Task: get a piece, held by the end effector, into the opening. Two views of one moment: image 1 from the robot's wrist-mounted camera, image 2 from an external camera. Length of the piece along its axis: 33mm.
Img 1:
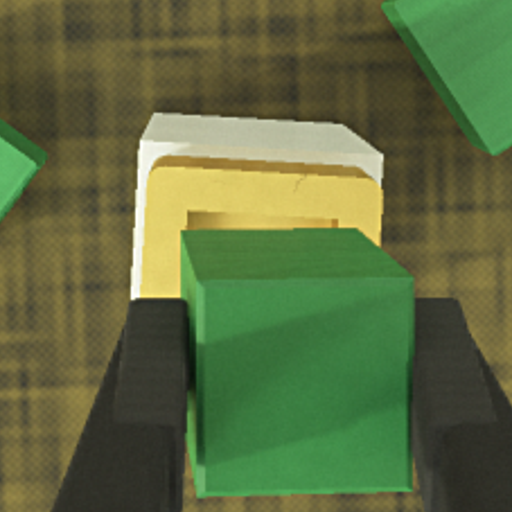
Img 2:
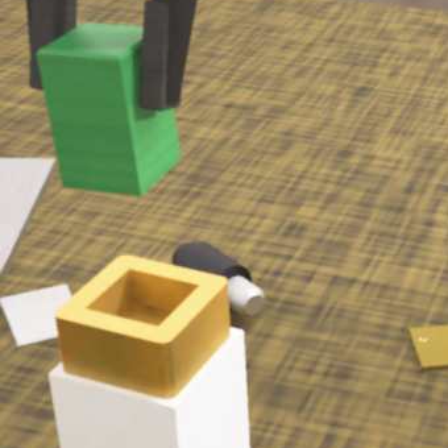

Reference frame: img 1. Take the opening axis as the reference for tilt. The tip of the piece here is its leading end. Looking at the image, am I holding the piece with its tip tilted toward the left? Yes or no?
Yes
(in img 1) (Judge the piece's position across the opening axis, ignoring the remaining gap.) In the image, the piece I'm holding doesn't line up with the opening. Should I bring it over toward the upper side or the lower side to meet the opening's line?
lower
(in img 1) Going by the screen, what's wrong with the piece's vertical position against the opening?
It's high
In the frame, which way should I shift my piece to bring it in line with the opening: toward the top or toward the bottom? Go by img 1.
bottom
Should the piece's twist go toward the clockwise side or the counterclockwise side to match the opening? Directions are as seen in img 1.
clockwise
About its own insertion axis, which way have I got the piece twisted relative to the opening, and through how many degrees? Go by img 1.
Counterclockwise, through 4 degrees.
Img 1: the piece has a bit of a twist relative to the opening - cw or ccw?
ccw
